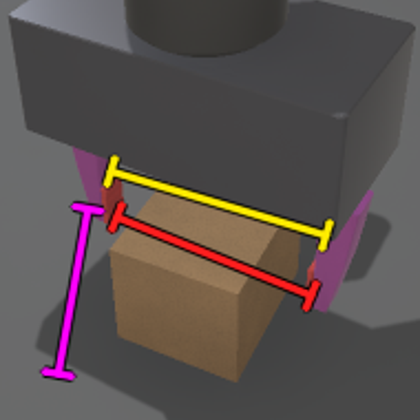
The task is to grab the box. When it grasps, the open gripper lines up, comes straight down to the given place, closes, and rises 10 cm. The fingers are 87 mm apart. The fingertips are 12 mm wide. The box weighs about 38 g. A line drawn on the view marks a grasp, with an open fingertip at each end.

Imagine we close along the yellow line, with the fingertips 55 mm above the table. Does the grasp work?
No.
